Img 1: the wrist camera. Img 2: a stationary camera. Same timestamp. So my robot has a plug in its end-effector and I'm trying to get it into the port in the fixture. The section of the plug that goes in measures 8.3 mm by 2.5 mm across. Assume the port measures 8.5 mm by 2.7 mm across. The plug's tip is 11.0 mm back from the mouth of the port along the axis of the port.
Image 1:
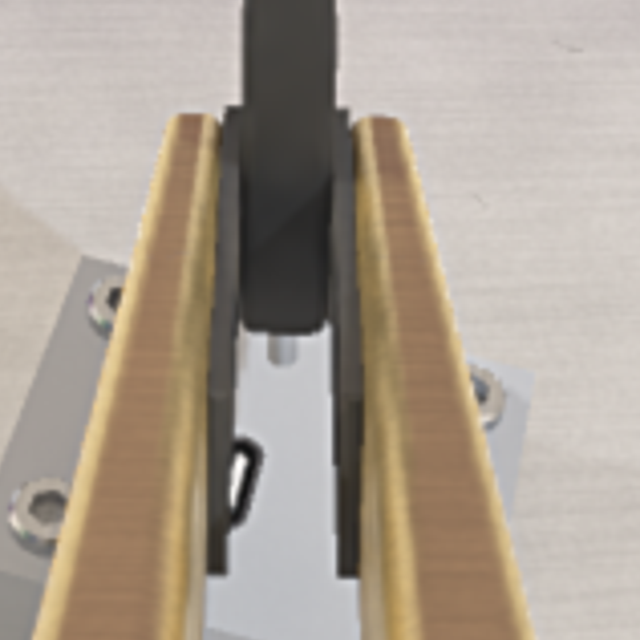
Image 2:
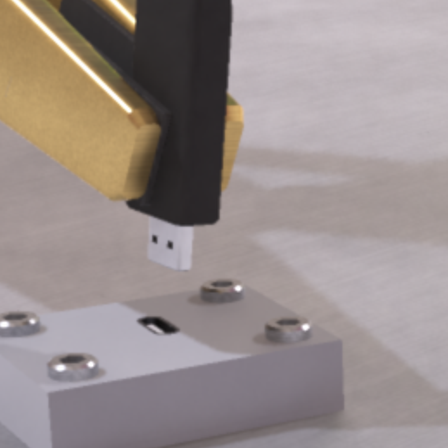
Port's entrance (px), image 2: x=158, y=325
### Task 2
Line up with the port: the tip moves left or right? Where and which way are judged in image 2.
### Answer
Left
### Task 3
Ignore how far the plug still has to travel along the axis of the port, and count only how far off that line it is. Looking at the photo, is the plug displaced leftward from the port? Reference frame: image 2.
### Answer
No
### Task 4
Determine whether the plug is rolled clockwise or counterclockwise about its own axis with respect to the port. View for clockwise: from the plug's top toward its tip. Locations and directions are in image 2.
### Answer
Counterclockwise
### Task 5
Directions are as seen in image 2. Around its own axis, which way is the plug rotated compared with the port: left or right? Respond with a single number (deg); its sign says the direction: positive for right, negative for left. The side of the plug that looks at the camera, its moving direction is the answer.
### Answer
12
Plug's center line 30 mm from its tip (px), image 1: x=288, y=62
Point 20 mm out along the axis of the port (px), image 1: x=262, y=330
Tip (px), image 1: x=282, y=330
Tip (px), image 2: x=168, y=264
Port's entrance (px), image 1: x=233, y=482
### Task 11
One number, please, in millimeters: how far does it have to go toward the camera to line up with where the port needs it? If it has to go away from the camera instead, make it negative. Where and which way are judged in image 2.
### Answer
-7.7 mm
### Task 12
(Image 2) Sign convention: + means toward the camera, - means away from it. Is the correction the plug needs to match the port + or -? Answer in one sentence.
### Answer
The correction is -.
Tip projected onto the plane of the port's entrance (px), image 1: x=266, y=411
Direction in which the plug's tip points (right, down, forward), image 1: [-0.01, 0.78, 0.63]
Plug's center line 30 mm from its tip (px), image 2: x=181, y=47
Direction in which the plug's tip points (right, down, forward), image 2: [-0.11, 0.96, 0.25]
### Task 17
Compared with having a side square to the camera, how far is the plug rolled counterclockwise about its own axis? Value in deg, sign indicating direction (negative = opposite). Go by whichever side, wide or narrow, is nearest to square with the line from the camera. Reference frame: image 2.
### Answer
35
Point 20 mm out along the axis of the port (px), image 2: x=150, y=188
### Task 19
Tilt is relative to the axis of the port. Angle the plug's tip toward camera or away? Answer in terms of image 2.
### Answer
away
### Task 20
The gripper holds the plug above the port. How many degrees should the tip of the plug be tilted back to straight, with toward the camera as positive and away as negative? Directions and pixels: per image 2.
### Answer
-2°
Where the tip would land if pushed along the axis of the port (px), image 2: x=173, y=341
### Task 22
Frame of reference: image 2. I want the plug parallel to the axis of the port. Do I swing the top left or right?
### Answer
Left
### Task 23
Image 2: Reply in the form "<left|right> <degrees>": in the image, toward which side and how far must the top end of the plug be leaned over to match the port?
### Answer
left 6
